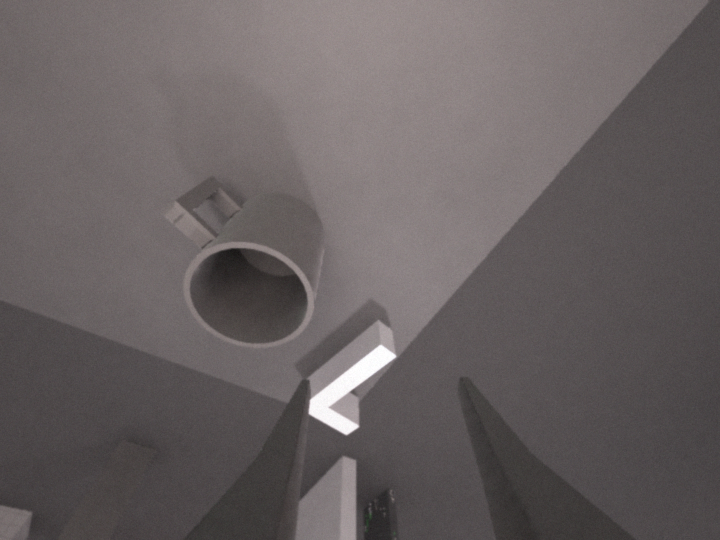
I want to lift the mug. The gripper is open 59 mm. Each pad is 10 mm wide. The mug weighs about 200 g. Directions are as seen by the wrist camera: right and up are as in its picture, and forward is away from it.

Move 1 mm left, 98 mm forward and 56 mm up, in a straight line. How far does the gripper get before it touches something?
About 83 mm

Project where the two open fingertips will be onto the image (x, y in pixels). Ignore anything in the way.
(329, 255) and (414, 254)

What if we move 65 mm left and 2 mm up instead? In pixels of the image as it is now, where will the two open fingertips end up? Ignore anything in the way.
(147, 381) and (296, 379)

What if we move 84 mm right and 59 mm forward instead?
(471, 350) and (573, 348)

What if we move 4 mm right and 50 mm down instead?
(320, 512) and (469, 509)

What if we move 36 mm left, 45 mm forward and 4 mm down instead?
(256, 363) and (366, 361)
